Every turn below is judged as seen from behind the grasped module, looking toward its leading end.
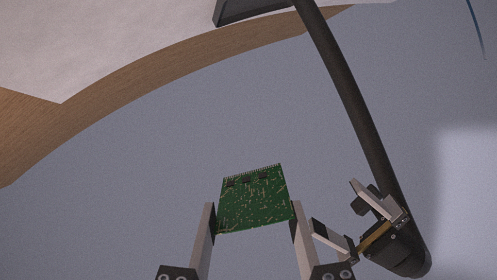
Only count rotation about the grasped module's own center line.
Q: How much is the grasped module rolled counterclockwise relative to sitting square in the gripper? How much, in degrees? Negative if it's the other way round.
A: 16
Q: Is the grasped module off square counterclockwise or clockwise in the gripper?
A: Counterclockwise
